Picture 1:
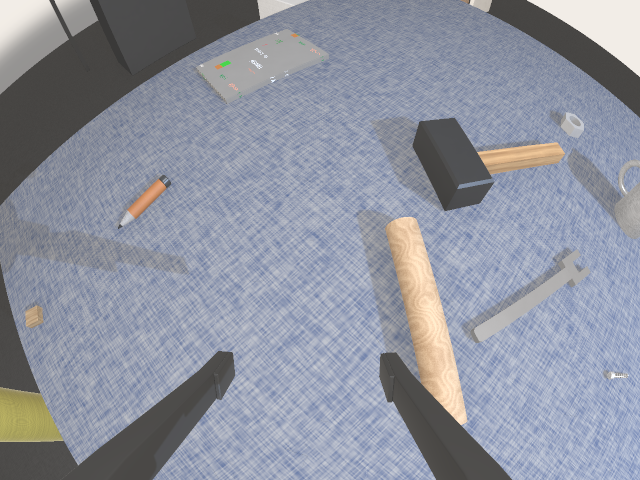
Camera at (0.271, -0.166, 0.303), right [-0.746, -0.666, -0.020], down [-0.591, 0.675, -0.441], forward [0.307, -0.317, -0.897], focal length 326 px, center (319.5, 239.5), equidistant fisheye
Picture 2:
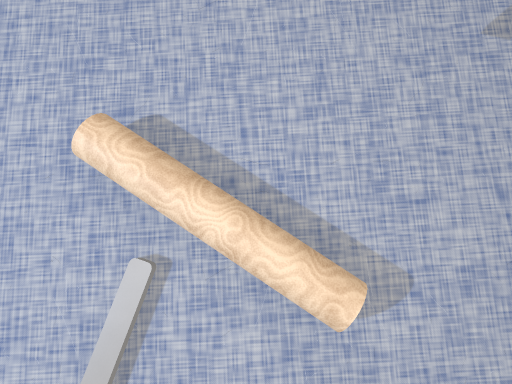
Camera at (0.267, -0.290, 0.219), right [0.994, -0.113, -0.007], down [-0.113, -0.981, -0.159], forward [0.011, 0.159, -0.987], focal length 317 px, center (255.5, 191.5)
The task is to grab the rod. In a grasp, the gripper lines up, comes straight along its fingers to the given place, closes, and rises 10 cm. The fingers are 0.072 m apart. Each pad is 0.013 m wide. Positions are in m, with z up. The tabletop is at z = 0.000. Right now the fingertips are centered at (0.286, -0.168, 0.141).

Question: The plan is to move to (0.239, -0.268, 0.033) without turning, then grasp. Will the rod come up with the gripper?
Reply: No

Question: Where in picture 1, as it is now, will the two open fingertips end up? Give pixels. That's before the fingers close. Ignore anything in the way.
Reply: (392, 322) and (469, 318)

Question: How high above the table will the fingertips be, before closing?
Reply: 0.033 m
